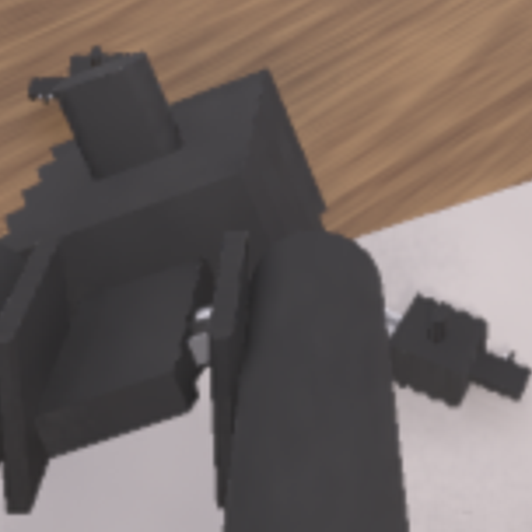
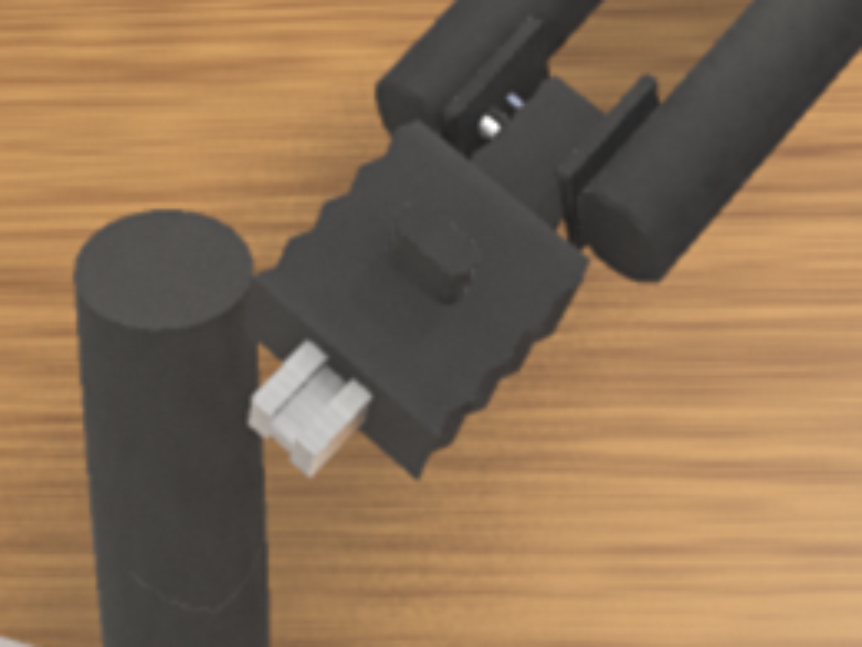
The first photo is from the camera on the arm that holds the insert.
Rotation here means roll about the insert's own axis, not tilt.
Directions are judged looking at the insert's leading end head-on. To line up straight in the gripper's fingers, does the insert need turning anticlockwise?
yes
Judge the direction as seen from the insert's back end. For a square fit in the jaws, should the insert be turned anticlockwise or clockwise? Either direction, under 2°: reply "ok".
clockwise
